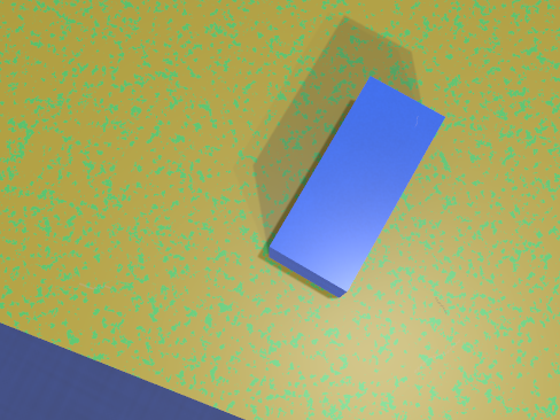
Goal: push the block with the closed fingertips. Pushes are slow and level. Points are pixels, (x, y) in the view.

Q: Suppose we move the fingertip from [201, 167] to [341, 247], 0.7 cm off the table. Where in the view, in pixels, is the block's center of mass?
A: [354, 189]

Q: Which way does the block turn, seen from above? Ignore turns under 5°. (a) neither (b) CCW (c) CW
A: b
